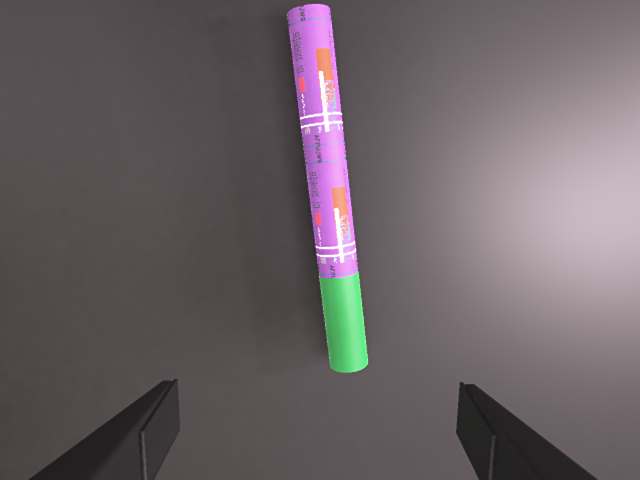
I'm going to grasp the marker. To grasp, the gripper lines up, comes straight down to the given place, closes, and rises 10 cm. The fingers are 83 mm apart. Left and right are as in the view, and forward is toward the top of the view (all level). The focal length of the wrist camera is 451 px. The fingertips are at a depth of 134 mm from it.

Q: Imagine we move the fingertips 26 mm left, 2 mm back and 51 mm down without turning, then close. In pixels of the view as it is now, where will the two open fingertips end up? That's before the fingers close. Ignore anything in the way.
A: [154, 340] and [355, 342]

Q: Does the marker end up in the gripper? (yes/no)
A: no
